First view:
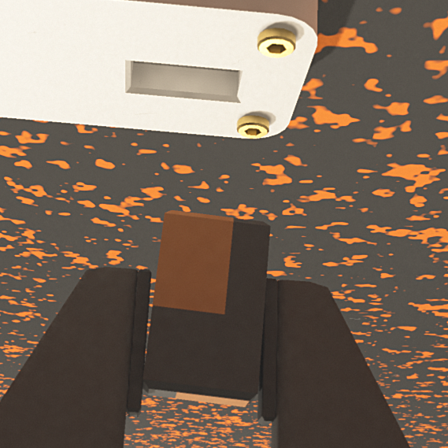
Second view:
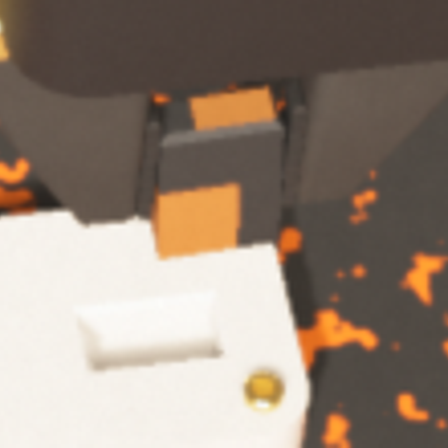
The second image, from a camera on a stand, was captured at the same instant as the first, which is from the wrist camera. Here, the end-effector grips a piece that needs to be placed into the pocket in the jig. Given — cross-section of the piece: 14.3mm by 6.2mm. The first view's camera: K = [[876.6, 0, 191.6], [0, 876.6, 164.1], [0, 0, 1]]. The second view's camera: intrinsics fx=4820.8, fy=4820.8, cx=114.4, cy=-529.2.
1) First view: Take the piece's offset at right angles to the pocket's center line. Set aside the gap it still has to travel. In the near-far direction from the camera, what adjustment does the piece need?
Move it nearer the camera.
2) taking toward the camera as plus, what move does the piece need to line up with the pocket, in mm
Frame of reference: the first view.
+1.8 mm
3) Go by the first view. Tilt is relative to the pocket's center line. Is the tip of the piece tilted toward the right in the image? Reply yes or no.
yes
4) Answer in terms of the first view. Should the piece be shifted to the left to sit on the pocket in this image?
Yes
